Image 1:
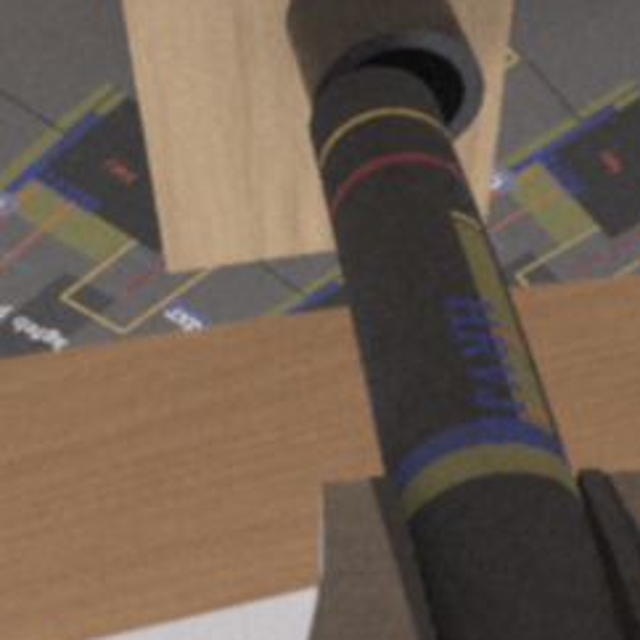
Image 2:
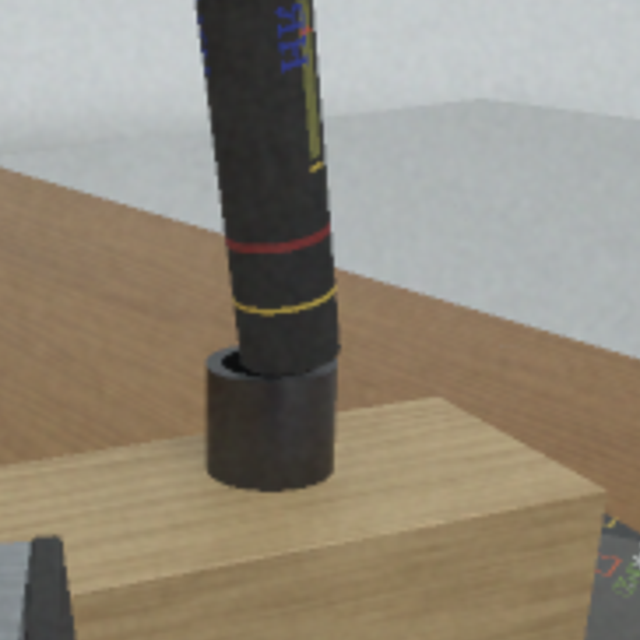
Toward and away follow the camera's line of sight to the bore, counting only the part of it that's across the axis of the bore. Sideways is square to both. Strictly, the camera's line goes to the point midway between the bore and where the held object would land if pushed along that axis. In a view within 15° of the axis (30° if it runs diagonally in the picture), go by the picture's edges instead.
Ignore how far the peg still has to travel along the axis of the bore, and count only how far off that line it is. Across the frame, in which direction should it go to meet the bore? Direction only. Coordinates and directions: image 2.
left
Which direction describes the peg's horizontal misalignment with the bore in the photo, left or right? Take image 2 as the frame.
Right
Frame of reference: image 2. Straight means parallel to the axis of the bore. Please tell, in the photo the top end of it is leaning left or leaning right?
left
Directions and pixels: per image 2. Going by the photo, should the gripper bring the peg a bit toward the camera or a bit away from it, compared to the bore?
A bit away from the camera, 1.8 mm.
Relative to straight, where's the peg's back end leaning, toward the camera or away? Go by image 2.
It's leaning toward the camera.
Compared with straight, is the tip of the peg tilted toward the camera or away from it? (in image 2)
The tip is tilted 7° away from the camera.
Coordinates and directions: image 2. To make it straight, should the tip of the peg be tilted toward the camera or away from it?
The tip should be tilted 7° toward the camera.
